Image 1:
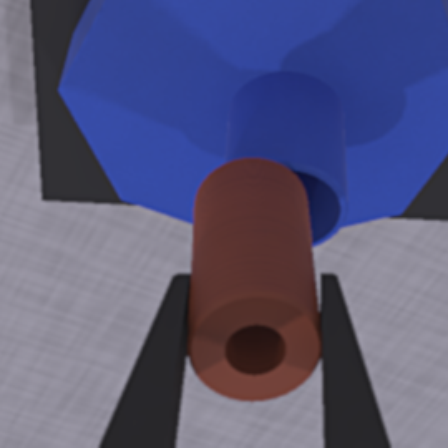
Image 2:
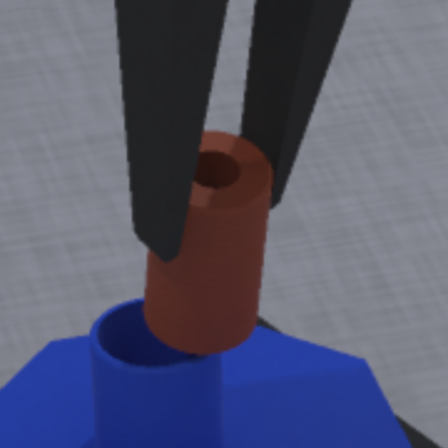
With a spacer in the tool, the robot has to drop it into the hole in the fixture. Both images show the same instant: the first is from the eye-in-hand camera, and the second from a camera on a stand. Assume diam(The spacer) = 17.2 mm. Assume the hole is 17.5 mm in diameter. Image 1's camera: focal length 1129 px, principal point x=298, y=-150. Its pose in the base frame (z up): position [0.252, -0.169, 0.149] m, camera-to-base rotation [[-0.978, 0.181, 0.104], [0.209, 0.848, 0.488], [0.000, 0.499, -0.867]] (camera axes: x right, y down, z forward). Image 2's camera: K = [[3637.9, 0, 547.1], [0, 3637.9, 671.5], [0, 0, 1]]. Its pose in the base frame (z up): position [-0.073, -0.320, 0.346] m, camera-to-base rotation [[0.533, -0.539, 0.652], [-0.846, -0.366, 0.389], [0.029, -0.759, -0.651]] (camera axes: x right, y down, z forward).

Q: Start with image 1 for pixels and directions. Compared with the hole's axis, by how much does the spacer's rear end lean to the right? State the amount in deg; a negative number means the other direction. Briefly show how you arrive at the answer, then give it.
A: Tip at x=250, y=206
30 mm back along its center line: x=255, y=350
If it were straight, that would be at x=242, y=386
The difference has a component of 12.5 px to the right
At about 7.85 px/mm, that's 12.5 / 7.85 = 1.6 mm
Its rear end leans asin(1.6 / 30) = 3° that way, so its tip points to the left
So: +3
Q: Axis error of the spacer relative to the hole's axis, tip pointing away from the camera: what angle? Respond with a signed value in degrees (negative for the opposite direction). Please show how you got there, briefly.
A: If it were straight, the spacer would be seen about 47° from end-on
It's seen about 35° from end-on
Its rear end leans 47 - 35 = 12° nearer to the camera, so its tip points further from the camera
So: +12
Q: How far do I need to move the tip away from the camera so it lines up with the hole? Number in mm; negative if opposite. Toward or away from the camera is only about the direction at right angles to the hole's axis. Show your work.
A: Image 1: tip at x=250, y=206, hole at x=284, y=210
Image 2: tip at x=200, y=312, hole at x=154, y=332
Let g be the gap along the axis, d the offset away from image 1's camera, and s the offset to the right in image 1
s ≈ -5.3 mm
In image 1 it looks -0.4 mm out along the axis: 0.74 g + 0.67 d + 0.01 s = -0.4
In image 2 it looks 7.0 mm across the axis (right is positive): -0.61 d - 0.8 s = 7.0
Solving: g = 3.6 mm, d = -4.5 mm
So: +4.5
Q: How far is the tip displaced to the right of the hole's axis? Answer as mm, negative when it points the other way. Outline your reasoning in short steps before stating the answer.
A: Tip at x=250, y=206, hole at x=284, y=210
Gap along the axis ≈ 3.8 mm
Pushed straight in, it lands at x=251, y=187
Its miss has a component of 33.8 px to the left
Scale that way ≈ 6.43 px/mm
Offset = 33.8 / 6.43 = 5.3 mm
So: -5.3
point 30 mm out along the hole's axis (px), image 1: x=282, y=384
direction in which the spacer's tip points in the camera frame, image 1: [-0.06, -0.30, 0.95]
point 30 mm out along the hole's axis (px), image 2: x=146, y=165
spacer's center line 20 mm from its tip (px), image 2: x=209, y=218
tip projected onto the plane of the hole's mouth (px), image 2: x=201, y=333
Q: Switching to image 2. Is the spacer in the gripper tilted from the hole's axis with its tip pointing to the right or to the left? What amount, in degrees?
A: 5 degrees left
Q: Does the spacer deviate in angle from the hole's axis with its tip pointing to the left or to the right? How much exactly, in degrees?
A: 5 degrees left
